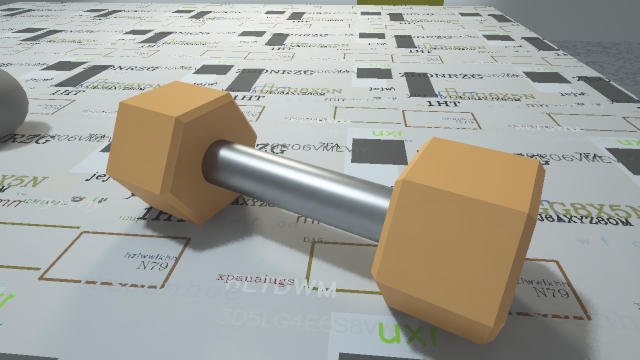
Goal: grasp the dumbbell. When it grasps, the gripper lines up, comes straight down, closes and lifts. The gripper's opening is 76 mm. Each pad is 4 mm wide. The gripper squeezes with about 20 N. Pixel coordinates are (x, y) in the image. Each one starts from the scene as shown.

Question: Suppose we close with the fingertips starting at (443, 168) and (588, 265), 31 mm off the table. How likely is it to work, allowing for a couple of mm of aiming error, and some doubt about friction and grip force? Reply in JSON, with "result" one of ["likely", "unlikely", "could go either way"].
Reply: {"result": "unlikely"}

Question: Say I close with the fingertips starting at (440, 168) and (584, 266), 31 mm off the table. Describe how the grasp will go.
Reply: It slips out of the fingers as they lift.

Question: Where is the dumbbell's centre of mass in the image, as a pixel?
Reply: (300, 187)
